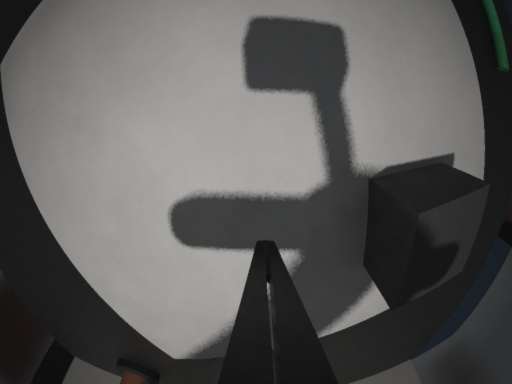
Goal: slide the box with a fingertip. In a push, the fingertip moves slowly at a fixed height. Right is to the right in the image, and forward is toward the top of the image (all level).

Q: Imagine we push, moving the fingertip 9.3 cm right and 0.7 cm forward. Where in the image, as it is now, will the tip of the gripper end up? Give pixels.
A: [398, 225]

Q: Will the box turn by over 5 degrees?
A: No

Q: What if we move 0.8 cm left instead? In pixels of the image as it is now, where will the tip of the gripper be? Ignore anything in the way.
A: [250, 244]
